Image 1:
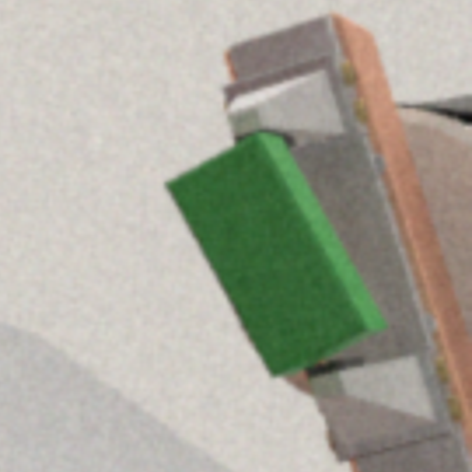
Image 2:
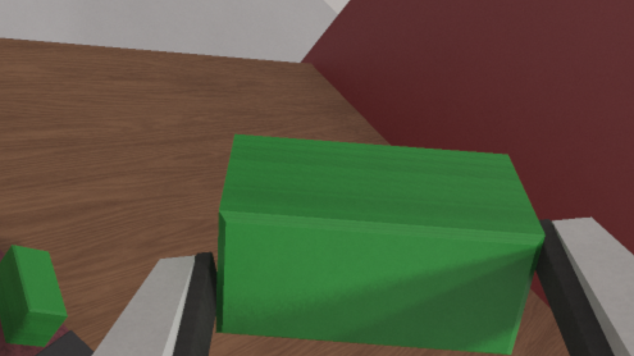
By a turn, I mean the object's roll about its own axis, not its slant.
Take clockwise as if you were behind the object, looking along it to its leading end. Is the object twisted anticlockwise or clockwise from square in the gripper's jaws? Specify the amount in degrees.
12° clockwise

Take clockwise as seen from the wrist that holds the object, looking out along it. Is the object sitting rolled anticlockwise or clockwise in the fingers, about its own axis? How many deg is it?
12° clockwise

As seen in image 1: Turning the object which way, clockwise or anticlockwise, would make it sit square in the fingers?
Clockwise

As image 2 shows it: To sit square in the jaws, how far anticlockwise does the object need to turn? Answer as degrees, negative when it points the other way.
12
